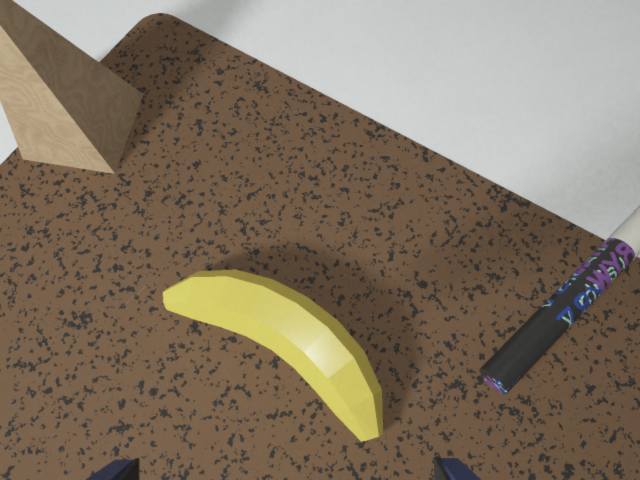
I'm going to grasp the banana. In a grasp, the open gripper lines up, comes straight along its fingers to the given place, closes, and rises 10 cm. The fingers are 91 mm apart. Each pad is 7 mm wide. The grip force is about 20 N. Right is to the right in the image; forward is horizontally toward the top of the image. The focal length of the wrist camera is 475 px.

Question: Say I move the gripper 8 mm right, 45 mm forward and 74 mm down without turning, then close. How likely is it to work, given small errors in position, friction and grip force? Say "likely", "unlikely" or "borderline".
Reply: likely

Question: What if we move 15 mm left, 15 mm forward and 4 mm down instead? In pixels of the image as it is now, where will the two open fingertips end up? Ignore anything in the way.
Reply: (103, 418) and (381, 417)

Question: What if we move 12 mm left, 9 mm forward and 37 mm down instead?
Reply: (145, 432) and (378, 431)
